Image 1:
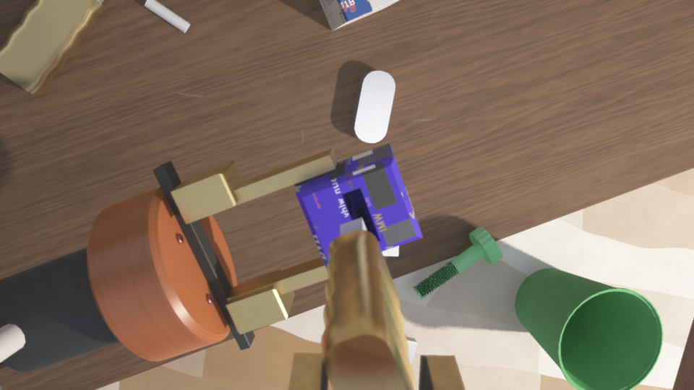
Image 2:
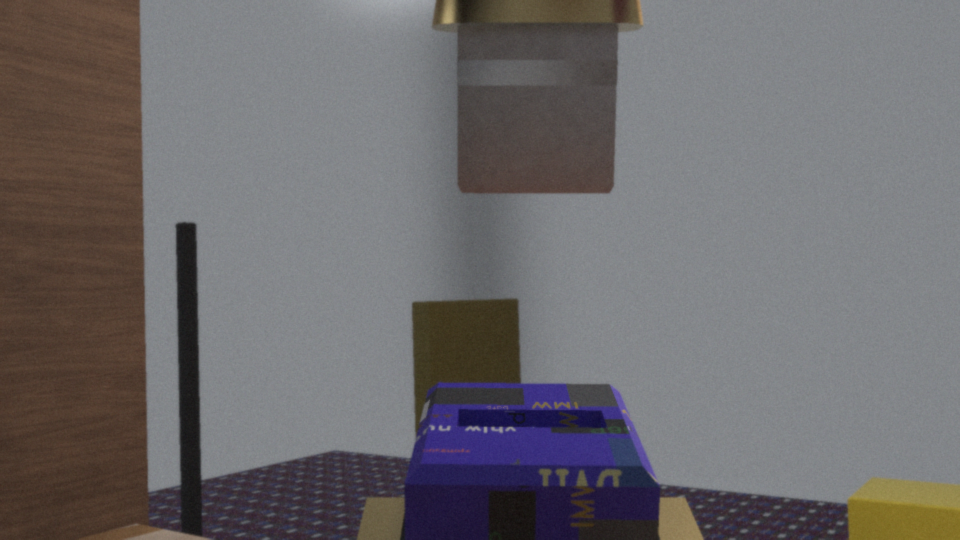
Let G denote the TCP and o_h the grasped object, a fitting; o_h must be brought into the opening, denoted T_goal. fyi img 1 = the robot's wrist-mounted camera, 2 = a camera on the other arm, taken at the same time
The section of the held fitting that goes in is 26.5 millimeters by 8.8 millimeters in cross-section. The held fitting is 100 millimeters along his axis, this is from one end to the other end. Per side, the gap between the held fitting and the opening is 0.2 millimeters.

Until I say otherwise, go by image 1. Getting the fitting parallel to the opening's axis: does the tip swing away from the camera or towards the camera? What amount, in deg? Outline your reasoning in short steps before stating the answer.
If it were straight, the fitting would be seen about 20° from end-on
It's seen about 20° from end-on
Its tail end leans 20 - 20 = 0°
Final answer: 0°
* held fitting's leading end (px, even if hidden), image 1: [362, 250]
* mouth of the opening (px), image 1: [360, 218]
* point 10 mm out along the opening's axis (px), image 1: [361, 224]
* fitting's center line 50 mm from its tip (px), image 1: [366, 306]
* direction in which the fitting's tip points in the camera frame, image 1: [0.00, -0.26, 0.96]
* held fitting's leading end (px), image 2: [534, 191]
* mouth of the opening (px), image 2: [530, 418]
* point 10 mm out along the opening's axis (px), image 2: [531, 365]
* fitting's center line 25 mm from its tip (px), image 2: [536, 44]
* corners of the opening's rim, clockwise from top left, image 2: [458, 409], [601, 410], [607, 427], [456, 426]
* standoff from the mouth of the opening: 41.7 mm
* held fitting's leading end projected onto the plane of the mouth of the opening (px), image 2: [531, 418]
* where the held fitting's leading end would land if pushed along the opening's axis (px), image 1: [361, 218]
